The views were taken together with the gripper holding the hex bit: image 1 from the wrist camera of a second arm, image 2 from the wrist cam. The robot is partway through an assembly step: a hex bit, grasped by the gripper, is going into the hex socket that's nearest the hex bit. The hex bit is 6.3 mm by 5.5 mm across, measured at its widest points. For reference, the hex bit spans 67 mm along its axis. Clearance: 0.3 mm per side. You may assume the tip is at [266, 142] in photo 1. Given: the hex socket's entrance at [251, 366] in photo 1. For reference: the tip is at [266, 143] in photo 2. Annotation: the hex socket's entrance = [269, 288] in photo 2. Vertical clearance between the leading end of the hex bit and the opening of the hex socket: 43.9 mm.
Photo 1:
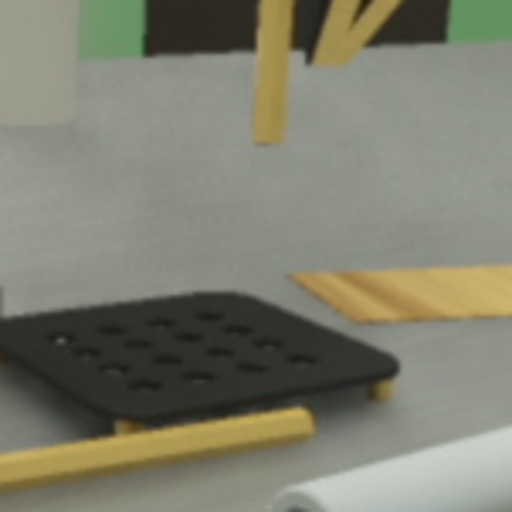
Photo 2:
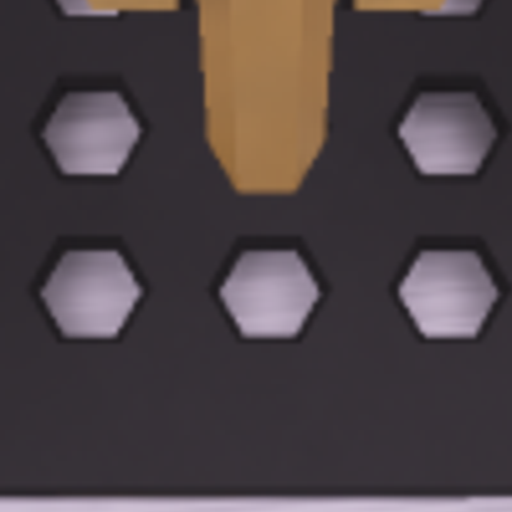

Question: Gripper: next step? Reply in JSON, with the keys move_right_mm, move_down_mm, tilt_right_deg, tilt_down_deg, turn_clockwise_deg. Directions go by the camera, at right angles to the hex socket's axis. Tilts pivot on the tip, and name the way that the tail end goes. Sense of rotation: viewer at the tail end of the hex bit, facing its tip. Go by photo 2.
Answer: {"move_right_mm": -0.1, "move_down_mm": -0.2, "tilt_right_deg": 0, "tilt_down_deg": 0, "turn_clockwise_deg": 0}
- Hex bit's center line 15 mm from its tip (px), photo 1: [272, 60]
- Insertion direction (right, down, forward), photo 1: [-0.03, 0.95, 0.30]
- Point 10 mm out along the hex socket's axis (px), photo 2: [268, 260]
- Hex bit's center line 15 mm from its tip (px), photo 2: [266, 74]
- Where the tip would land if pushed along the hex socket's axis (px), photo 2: [270, 292]
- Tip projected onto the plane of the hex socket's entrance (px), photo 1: [252, 366]
